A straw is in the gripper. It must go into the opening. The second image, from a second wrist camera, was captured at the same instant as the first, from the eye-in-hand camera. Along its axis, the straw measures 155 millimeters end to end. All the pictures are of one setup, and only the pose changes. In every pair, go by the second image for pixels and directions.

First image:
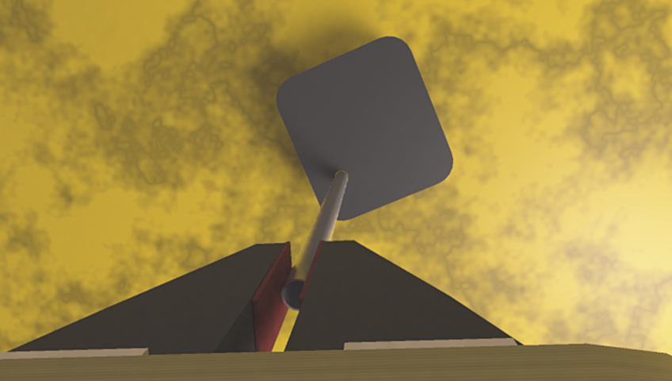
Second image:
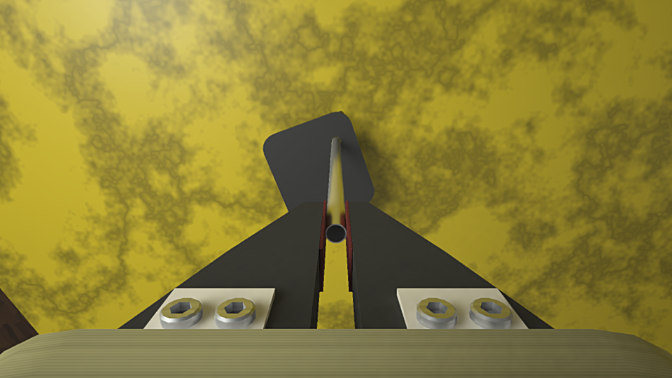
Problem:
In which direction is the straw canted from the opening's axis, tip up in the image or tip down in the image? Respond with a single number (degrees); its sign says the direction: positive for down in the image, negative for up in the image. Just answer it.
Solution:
0.0
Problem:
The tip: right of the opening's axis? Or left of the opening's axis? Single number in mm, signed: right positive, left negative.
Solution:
0.0
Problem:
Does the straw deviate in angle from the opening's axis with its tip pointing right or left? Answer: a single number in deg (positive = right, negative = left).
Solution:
0.0
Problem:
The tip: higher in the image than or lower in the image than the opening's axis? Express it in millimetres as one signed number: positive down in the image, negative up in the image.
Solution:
0.0
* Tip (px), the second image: (336, 141)
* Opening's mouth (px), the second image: (336, 141)

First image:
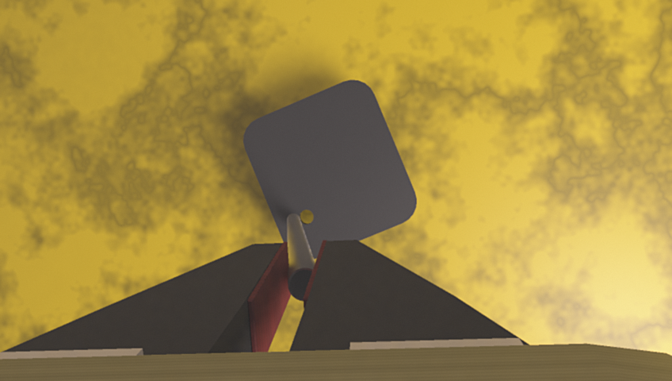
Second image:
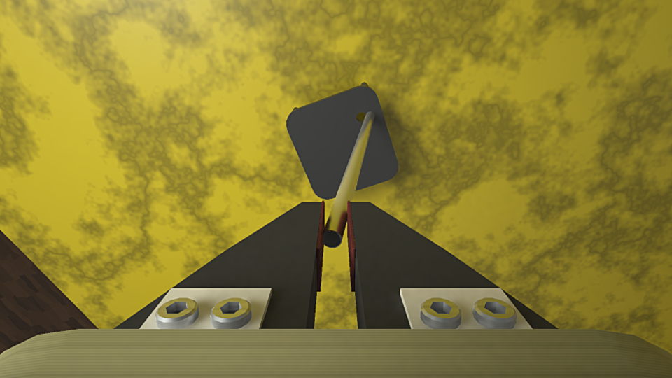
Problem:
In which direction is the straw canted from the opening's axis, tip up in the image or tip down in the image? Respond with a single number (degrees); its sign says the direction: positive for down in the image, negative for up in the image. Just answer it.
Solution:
0.3
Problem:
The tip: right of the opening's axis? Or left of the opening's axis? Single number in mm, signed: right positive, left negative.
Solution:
5.9
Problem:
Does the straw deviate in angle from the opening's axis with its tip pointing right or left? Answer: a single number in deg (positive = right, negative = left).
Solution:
8.9
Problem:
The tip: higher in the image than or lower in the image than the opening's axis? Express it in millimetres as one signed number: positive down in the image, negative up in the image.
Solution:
-1.0
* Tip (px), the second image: (370, 115)
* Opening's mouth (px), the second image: (361, 117)

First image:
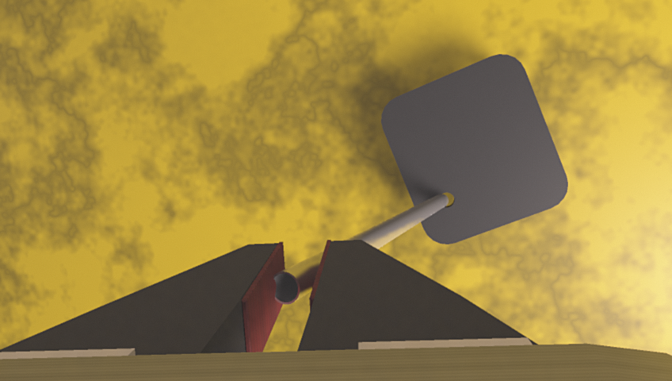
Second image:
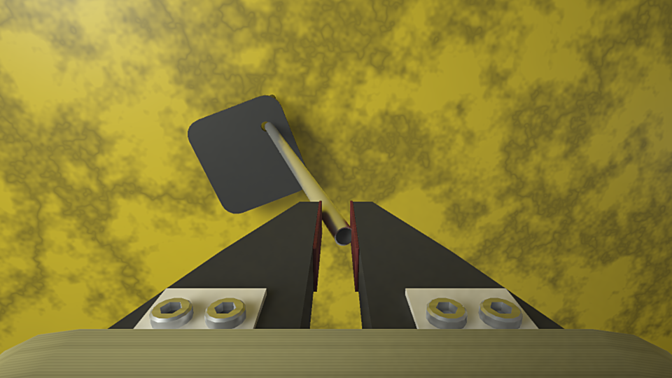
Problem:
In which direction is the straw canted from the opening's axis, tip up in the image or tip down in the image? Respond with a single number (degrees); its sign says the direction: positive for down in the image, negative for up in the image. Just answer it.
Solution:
-2.8
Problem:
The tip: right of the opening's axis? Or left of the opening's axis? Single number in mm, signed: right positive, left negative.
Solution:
2.2
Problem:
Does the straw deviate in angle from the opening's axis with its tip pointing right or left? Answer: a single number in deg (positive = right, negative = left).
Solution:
-10.6
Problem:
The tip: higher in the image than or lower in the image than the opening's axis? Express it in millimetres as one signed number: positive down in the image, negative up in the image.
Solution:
0.0
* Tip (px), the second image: (269, 126)
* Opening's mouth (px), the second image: (266, 126)

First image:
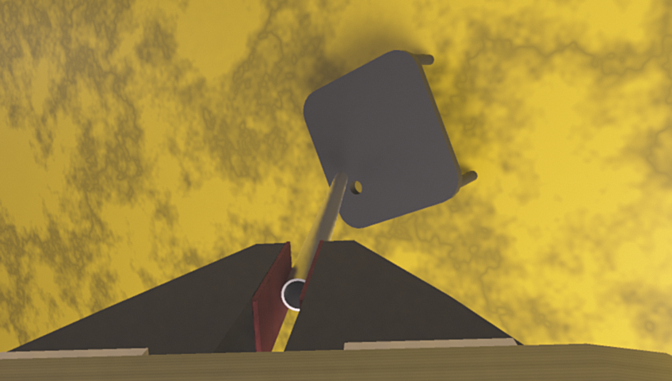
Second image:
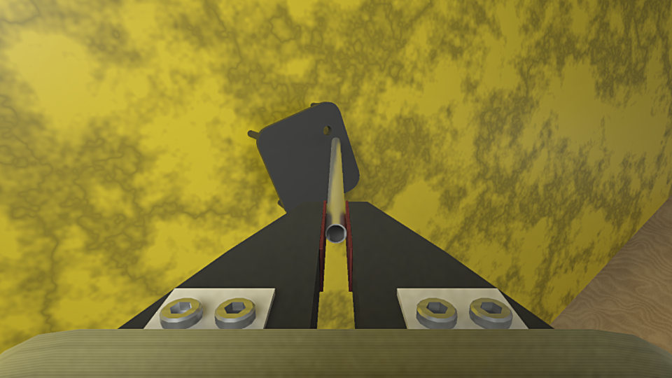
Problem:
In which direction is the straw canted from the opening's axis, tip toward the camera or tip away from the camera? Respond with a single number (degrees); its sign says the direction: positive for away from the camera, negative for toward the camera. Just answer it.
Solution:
27.8
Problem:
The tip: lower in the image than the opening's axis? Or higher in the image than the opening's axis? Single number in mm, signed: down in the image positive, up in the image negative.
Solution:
6.2
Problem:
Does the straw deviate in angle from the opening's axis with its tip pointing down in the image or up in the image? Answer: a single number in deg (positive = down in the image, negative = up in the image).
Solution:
-8.5
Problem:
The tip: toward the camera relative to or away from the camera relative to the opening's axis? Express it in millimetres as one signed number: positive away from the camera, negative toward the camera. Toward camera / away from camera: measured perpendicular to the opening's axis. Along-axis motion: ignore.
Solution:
2.2
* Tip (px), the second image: (336, 141)
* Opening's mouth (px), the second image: (327, 130)
